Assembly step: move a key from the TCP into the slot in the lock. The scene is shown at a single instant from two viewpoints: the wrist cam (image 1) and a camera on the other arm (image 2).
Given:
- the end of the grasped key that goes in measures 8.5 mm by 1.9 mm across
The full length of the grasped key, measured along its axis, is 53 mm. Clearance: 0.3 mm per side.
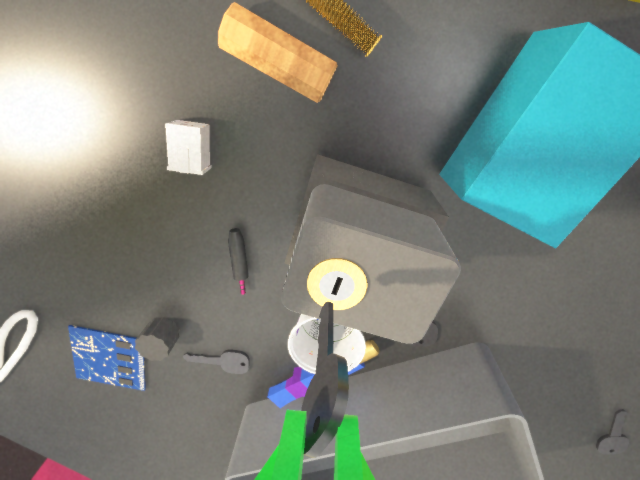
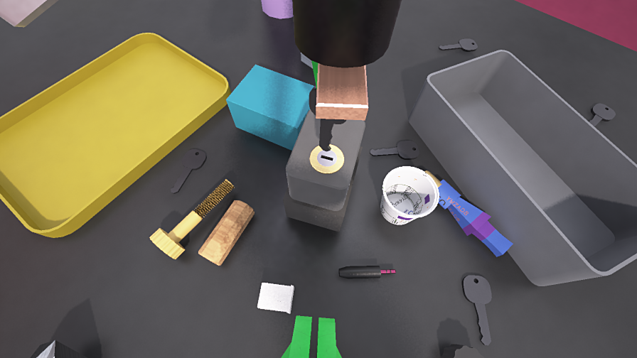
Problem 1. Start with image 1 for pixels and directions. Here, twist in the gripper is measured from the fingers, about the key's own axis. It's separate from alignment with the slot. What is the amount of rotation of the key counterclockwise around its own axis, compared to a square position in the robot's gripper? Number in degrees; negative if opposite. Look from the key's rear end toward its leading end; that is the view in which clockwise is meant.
-24
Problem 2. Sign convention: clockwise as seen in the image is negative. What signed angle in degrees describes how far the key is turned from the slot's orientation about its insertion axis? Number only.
-9
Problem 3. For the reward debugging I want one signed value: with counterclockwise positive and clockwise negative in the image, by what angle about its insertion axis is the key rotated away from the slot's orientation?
-9°
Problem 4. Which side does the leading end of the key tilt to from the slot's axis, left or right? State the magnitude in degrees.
2° left
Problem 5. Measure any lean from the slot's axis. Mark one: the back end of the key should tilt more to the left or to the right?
left
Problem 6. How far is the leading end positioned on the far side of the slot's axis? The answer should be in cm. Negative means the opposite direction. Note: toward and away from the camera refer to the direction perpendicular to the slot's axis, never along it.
-0.19
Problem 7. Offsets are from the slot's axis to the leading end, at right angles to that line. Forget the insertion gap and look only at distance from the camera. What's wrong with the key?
Too close to the camera.
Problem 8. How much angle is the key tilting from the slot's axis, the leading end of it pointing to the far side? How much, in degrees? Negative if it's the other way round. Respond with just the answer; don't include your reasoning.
0
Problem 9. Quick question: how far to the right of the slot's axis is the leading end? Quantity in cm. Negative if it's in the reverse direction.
-0.39
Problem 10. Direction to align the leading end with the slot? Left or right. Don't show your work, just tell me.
Right
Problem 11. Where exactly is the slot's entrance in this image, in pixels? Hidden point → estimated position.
(336, 286)
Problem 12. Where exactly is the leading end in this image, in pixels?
(325, 305)
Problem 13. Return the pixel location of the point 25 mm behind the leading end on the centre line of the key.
(324, 355)
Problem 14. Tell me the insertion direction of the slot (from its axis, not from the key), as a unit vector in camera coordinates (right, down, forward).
[0.06, -0.44, 0.90]
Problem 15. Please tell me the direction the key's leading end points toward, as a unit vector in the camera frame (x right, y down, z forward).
[0.04, -0.44, 0.90]
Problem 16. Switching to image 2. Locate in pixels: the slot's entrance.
(326, 157)
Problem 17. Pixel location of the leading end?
(325, 149)
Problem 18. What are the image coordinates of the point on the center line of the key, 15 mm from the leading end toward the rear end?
(326, 136)
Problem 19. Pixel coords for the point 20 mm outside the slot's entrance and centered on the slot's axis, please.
(328, 142)
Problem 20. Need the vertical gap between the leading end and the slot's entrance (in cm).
1.63
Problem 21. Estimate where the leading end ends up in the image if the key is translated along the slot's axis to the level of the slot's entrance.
(324, 162)
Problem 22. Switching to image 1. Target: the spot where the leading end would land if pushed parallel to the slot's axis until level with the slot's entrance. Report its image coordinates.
(327, 281)
